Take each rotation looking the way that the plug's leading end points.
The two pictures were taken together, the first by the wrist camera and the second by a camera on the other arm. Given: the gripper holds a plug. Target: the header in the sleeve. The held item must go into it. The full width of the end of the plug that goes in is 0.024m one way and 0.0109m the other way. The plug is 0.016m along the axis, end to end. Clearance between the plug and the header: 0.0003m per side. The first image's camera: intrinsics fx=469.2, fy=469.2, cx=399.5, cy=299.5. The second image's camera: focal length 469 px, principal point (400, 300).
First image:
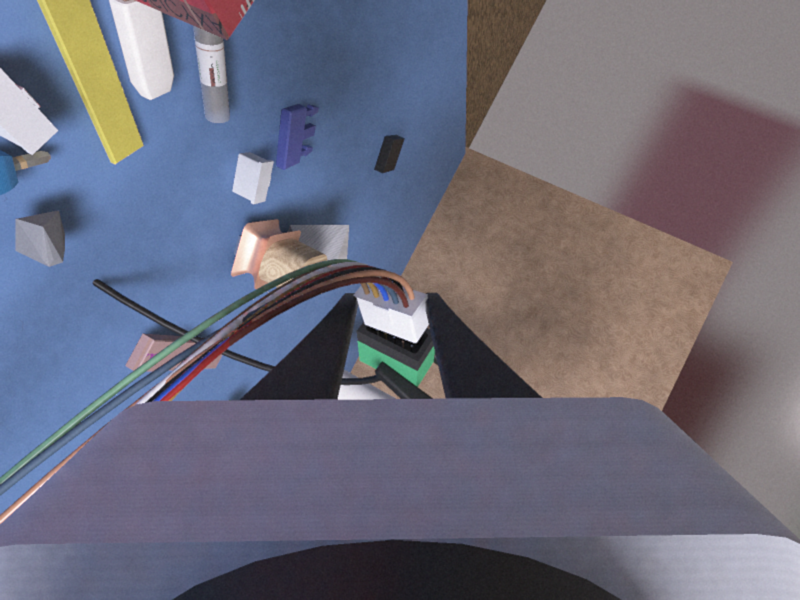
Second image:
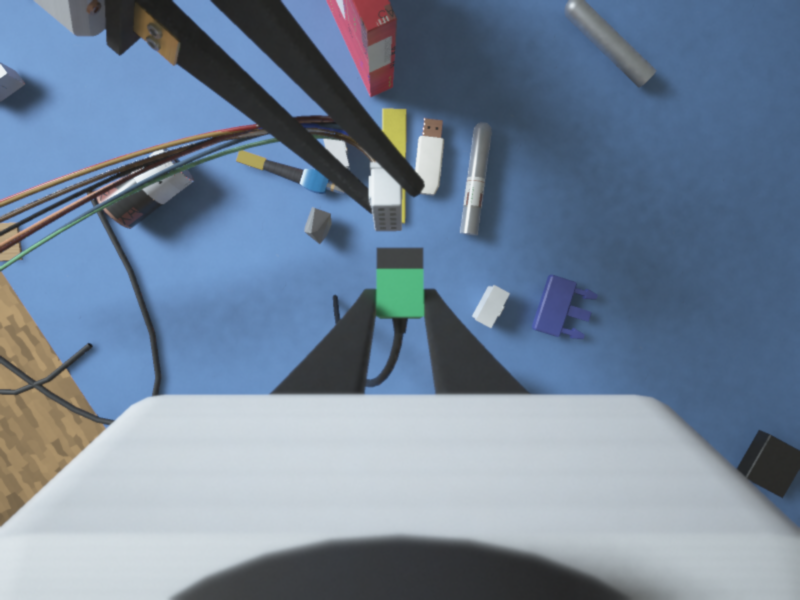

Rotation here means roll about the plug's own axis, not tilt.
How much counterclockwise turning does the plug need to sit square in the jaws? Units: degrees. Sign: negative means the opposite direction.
31.5
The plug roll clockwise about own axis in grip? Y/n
Yes
